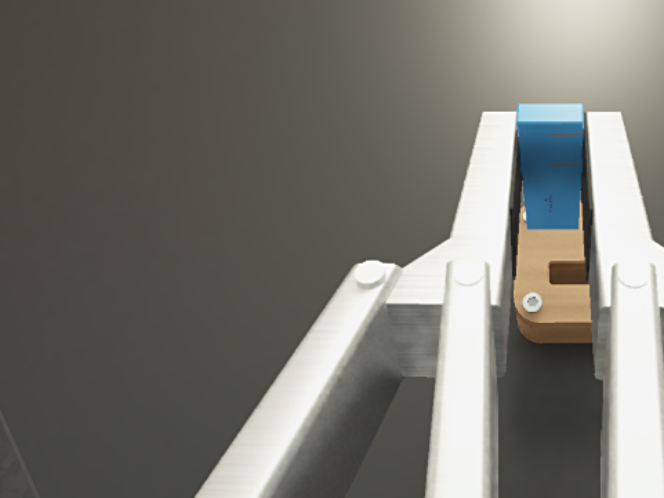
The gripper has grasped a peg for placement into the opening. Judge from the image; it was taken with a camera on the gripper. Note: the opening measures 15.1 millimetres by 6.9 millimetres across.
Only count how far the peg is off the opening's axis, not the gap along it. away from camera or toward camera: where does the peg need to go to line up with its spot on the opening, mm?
toward camera, 2.4 mm
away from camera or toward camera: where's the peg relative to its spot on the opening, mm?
away from camera, 2.4 mm
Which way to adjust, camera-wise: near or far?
Near.
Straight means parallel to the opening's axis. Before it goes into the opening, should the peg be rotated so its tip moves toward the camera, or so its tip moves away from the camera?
It should be rotated so its tip moves away from the camera.
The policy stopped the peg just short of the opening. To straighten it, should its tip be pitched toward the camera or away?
Its tip should be pitched away from the camera.
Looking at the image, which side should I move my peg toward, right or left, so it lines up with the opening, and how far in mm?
Right, 6.7 mm
